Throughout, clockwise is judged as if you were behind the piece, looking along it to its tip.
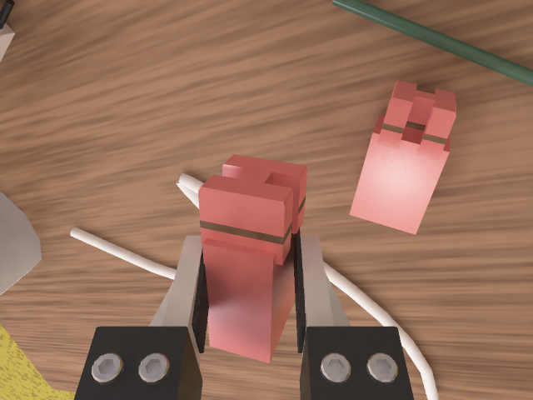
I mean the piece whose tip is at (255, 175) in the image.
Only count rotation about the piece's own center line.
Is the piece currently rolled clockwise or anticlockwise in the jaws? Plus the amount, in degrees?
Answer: Anticlockwise, 18 degrees
